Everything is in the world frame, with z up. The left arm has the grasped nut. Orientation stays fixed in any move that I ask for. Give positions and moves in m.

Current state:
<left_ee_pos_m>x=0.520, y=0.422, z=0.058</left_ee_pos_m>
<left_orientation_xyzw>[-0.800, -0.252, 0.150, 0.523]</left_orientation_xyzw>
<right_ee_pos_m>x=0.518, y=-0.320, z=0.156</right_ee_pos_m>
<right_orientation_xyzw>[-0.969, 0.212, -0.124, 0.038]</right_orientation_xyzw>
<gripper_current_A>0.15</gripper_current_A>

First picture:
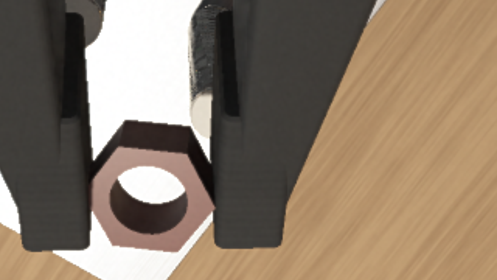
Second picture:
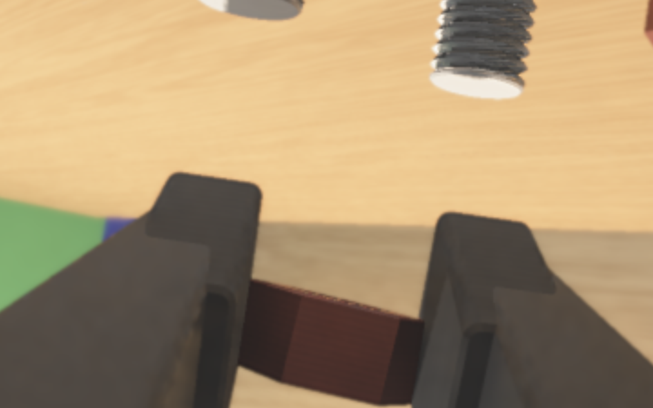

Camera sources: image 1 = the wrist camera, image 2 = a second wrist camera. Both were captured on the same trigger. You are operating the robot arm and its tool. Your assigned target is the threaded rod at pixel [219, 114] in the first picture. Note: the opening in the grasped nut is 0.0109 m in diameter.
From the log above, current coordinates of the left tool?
x=0.520, y=0.422, z=0.058
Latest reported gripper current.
0.15 A
